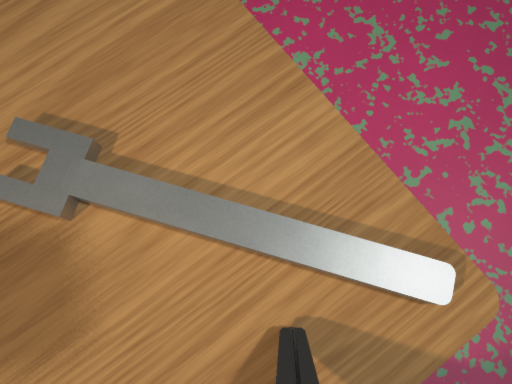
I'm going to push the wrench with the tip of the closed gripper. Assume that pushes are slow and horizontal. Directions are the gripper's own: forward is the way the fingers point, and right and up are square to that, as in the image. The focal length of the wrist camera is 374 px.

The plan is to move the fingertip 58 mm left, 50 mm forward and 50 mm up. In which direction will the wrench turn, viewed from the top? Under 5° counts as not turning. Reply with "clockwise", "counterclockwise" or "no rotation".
no rotation

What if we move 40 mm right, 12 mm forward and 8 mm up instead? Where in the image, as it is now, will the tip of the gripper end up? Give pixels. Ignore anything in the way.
(400, 288)
